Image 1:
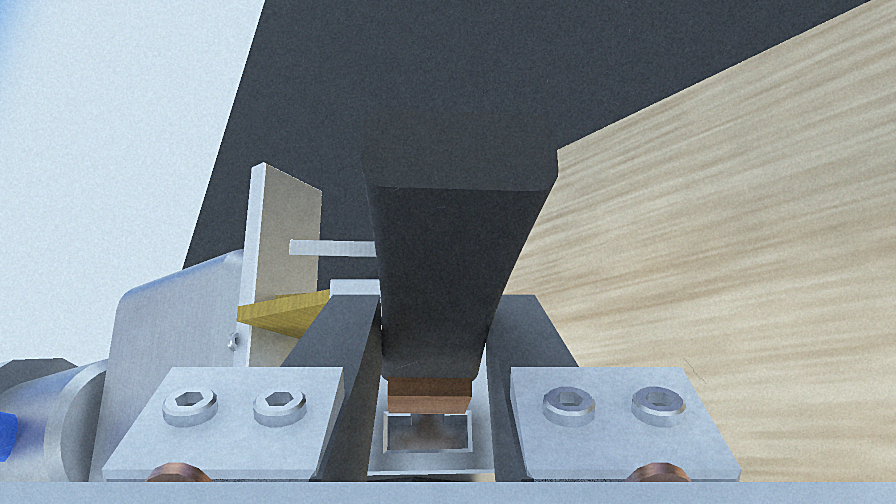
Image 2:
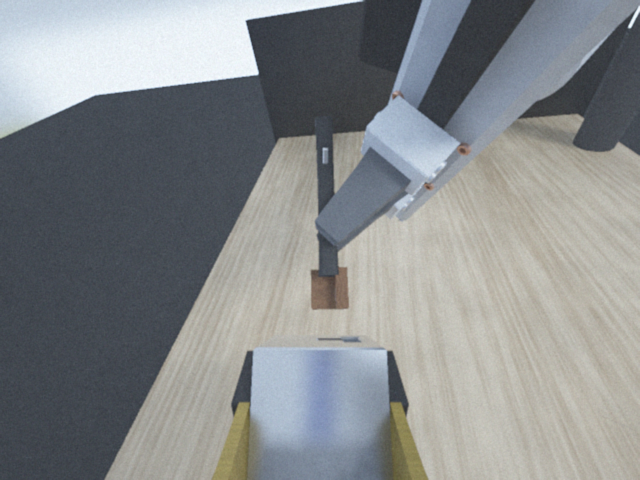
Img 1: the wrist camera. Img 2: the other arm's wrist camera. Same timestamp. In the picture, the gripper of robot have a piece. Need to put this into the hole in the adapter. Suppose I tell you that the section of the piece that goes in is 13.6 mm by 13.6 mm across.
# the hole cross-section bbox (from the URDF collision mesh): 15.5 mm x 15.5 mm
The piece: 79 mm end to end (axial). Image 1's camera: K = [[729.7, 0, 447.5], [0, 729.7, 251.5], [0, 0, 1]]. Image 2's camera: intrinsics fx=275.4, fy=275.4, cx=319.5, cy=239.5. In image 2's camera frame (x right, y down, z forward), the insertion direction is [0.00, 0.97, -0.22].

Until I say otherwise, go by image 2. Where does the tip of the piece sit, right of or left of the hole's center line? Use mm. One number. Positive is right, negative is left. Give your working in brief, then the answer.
Tip at (329, 309), hole at (339, 339)
Gap along the axis ≈ 10.6 mm
Pushed straight in, it lands at (329, 339)
Its miss has a component of 9.9 px left
Scale that way ≈ 2.73 px/mm
Offset = 9.9 / 2.73 = 3.6 mm
So: -3.6
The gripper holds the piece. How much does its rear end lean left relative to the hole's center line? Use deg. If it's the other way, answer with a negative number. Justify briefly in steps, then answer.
Tip at (329, 309)
50 mm back along its center line: (325, 187)
If it were straight, that would be at (328, 185)
The difference has a component of 2.8 px left
At about 2.39 px/mm, that's 2.8 / 2.39 = 1.2 mm
Its rear end leans asin(1.2 / 50) = 1° that way, so its tip points right
So: 1
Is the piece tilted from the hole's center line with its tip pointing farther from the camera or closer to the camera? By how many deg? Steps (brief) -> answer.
If it were straight, the piece would be seen about 89° from end-on
It's seen about 91° from end-on
Its rear end leans 91 - 89 = 2° farther from the camera, so its tip points closer to the camera
So: closer, 2°
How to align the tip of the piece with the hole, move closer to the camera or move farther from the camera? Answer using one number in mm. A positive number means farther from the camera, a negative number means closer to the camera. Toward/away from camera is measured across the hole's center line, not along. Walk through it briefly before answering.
Tip at (329, 309), hole at (339, 339)
Gap along the axis ≈ 10.6 mm
Pushed straight in, it lands at (329, 339)
Its miss has a component of 0.1 px closer to the camera
Scale that way ≈ 0.35 px/mm
Offset = 0.1 / 0.35 = 0.3 mm
So: 0.3
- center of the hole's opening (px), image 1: (427, 407)
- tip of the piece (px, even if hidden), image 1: (426, 377)
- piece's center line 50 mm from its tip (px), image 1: (441, 275)
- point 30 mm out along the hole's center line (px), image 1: (427, 372)
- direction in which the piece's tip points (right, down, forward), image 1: [-0.06, 0.40, 0.91]
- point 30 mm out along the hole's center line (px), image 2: (338, 258)
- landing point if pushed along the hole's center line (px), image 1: (426, 389)
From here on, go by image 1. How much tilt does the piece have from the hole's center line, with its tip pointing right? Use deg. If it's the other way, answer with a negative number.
-2
